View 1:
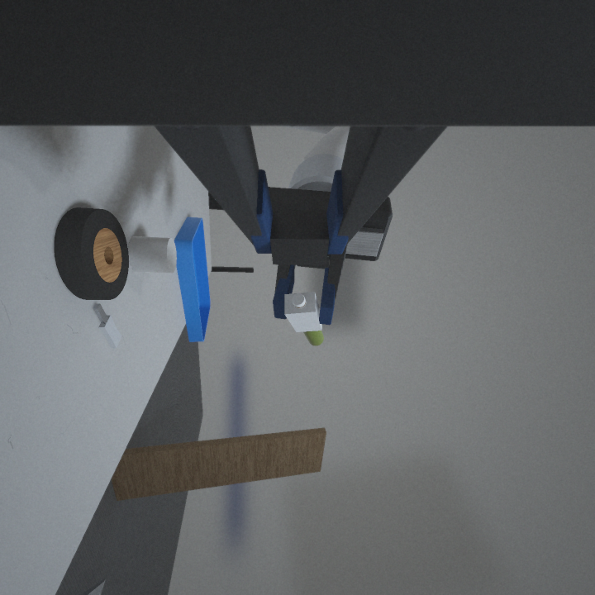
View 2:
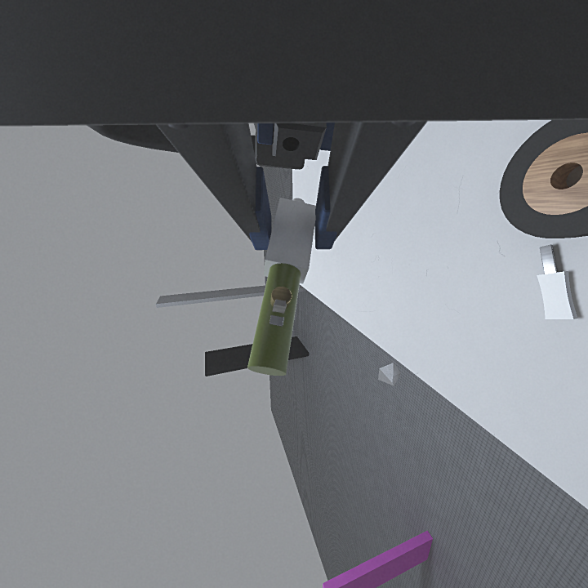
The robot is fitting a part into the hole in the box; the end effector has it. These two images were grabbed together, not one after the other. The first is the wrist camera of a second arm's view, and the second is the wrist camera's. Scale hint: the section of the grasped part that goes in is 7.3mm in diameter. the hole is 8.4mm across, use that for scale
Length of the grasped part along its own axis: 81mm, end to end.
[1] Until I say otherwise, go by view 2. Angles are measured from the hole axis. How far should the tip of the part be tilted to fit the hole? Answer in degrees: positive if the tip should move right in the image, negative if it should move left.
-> -8°
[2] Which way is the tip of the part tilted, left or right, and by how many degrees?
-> Right, 8 degrees
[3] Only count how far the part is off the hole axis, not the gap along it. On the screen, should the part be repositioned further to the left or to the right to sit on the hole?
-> It should be repositioned further to the left.
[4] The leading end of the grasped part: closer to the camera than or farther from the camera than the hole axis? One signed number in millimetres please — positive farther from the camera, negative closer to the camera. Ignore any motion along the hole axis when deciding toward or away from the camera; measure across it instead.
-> 7.1
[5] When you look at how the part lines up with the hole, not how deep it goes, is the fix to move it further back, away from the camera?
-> No
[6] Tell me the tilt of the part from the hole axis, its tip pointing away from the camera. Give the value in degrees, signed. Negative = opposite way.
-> 15
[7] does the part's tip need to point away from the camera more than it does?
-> no
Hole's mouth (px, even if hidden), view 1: x=306, y=252
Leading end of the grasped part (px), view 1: x=297, y=299
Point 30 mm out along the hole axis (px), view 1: x=305, y=291
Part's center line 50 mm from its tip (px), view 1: x=310, y=326
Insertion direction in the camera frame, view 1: [0.00, -0.61, -0.79]
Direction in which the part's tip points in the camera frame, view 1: [-0.19, -0.41, -0.89]
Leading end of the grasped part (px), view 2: x=298, y=203
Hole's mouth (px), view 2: x=290, y=144
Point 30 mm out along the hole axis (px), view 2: x=291, y=198
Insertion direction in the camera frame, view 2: [-0.01, -0.97, 0.24]
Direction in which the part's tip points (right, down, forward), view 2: [0.14, -0.87, 0.47]
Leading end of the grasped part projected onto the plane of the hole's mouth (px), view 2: x=297, y=155
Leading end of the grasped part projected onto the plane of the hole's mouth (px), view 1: x=297, y=261
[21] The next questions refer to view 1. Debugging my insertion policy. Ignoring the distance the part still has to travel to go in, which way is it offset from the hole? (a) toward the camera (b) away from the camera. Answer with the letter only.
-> a
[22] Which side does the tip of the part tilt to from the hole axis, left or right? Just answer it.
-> Left
